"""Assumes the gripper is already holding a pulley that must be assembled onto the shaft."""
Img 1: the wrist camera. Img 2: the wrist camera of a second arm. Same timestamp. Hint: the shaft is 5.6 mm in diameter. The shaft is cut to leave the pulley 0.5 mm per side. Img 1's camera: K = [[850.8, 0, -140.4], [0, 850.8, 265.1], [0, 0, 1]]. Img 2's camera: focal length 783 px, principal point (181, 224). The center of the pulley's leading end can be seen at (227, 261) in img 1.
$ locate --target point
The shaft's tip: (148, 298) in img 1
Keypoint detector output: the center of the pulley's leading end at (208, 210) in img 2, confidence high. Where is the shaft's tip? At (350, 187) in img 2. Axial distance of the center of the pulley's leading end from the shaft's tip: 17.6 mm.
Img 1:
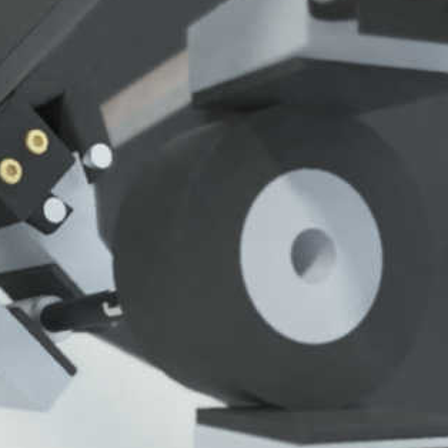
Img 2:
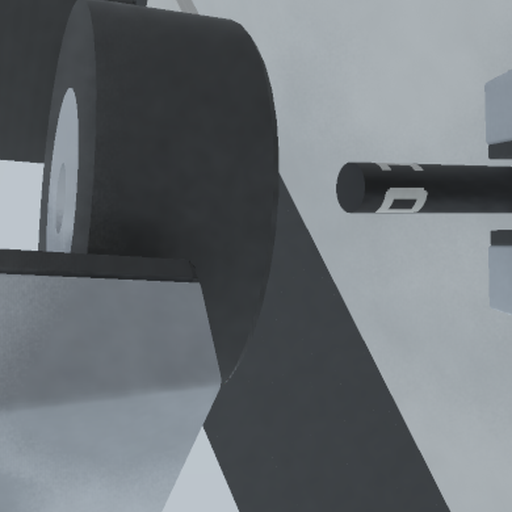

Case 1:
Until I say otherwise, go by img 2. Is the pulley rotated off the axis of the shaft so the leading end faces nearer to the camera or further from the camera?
nearer

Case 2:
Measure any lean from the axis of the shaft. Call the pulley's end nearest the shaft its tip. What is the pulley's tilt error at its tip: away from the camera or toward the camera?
The tip is off by 5.4° toward the camera.

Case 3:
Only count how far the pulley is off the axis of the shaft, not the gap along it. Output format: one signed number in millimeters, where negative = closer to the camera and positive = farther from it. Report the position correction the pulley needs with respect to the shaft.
2

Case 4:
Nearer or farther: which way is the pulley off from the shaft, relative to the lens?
Nearer

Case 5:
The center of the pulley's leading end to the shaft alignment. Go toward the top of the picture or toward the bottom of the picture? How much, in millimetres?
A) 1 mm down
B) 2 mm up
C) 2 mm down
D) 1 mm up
B

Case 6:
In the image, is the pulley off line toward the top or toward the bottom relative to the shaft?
Toward the bottom
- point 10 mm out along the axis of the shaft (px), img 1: (189, 290)
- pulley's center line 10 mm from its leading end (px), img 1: (283, 257)
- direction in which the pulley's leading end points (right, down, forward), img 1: [-0.28, 0.04, 0.96]
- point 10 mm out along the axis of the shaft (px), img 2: (268, 186)
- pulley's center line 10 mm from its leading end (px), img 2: (109, 202)
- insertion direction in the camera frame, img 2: [0.93, 0.00, 0.36]
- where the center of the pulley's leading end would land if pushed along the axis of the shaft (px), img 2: (358, 210)
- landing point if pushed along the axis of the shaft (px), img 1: (150, 279)
